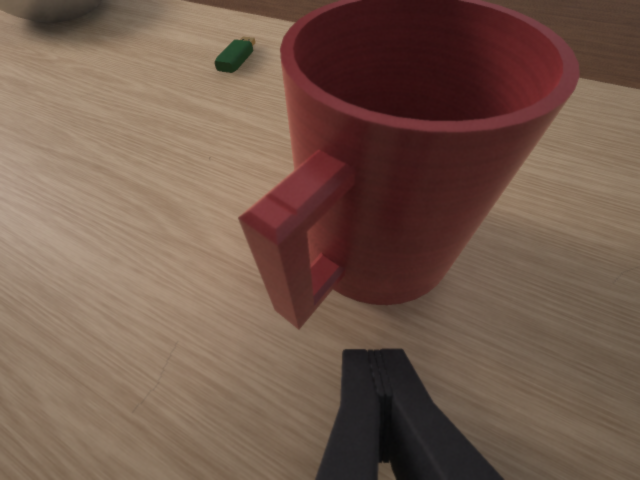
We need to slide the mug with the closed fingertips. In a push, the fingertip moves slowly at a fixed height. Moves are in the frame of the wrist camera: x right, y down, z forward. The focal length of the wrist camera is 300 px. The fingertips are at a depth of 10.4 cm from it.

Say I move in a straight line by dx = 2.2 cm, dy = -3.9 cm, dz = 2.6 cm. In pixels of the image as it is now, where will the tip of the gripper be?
(413, 260)

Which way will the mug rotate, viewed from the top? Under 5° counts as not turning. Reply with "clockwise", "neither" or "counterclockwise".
counterclockwise
